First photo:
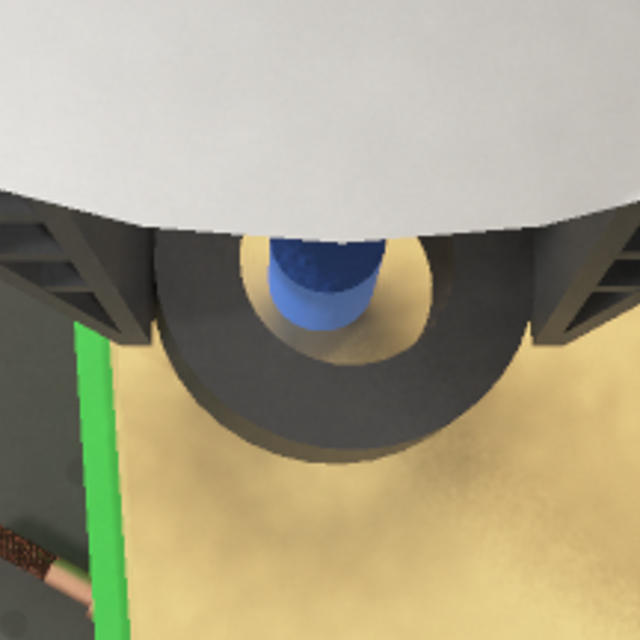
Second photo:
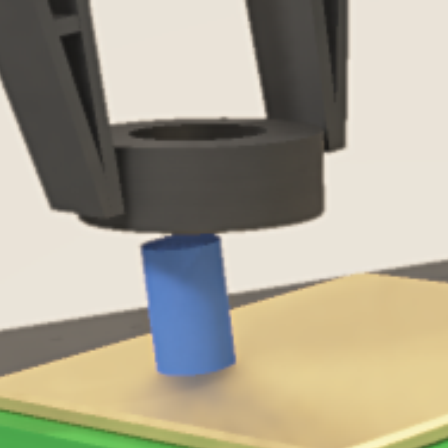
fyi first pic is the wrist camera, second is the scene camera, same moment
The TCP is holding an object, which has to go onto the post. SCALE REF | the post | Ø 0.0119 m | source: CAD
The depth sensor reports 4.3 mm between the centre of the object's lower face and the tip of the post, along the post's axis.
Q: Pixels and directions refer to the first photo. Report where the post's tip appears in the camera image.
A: (328,236)
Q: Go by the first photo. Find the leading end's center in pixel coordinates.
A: (332,285)
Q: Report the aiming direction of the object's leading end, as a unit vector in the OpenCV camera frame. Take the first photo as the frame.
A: [-0.12, 0.21, 0.97]
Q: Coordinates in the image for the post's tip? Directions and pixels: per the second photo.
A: (180,241)
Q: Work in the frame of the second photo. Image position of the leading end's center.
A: (201,215)
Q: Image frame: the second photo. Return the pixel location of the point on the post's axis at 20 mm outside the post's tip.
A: (162,100)
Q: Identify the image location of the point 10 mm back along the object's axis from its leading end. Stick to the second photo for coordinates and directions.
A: (198,143)
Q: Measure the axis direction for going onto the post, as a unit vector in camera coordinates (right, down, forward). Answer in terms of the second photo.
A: [0.09, 0.90, 0.42]
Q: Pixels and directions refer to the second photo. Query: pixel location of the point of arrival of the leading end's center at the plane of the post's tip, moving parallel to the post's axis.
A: (205,245)
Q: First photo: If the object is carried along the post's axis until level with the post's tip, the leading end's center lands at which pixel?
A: (330,295)
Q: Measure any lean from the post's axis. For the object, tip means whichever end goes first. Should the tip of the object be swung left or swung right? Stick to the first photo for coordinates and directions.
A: It should be swung right.
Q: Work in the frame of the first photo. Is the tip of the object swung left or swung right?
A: It's swung left.
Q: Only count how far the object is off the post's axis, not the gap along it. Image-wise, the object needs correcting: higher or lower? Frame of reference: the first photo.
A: Higher
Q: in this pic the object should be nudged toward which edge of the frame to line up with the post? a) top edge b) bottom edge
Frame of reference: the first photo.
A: a
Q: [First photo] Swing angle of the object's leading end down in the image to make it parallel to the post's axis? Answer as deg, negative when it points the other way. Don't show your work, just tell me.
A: 1.1
